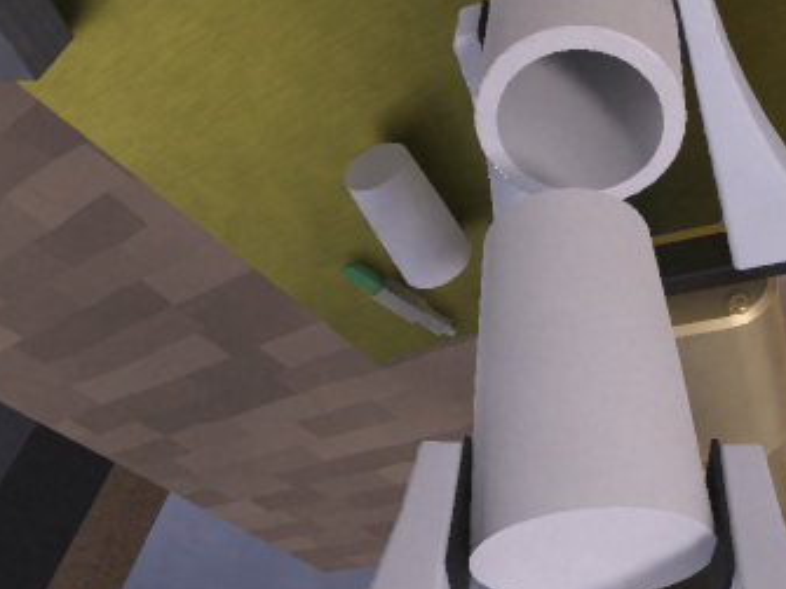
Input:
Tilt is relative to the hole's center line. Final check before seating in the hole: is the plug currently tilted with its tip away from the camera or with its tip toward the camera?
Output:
It is tilted with its tip 4° toward the camera.

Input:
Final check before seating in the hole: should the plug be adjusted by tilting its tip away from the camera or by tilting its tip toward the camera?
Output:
It should be adjusted by tilting its tip 4° away from the camera.

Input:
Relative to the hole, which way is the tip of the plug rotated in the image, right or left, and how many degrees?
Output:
Left, 5 degrees

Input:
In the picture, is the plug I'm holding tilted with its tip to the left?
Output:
Yes

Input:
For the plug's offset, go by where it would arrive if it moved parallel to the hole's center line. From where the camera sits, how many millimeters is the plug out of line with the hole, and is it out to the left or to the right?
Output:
1.3 mm, to the left

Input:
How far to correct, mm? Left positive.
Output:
-1.3 mm
